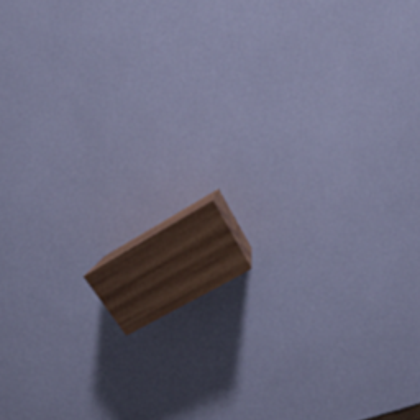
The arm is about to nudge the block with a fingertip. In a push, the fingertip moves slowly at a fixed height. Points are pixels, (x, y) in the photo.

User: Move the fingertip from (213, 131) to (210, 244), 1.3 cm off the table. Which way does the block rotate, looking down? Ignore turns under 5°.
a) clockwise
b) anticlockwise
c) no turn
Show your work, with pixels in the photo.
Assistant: In the photo, it goes mostly down.
The center of mass is at (173, 261). Projected to the push's height, it's at (175, 257).
The push's line passes right of the center of mass.
Pushing down, right of the center of mass, turns it clockwise.
Answer: a
